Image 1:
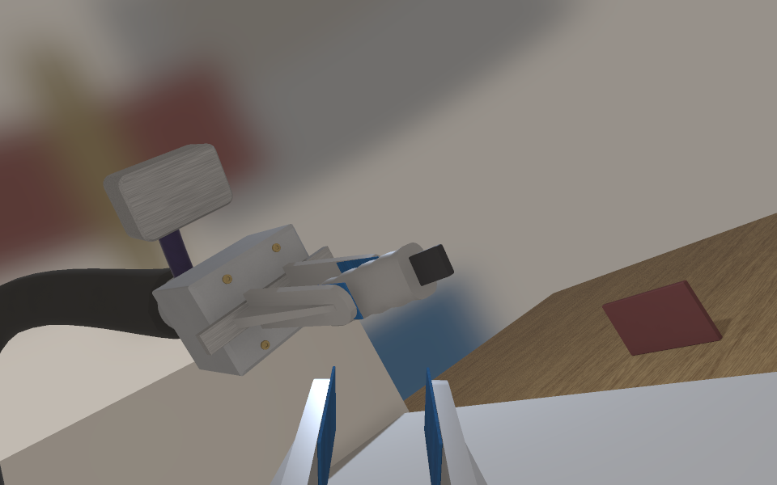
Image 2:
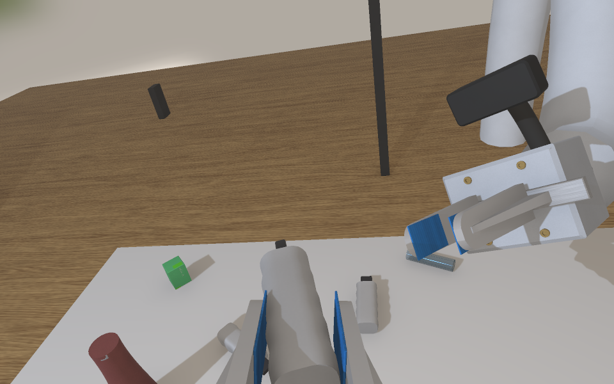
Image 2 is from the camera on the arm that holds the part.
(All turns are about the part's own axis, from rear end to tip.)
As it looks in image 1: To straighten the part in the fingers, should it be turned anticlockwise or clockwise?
anticlockwise
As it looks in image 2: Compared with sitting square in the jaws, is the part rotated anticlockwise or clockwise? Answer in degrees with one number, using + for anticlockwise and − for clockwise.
11.5
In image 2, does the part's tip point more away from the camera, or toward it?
away
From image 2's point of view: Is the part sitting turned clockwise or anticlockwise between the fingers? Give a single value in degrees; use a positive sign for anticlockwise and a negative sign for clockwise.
11.5
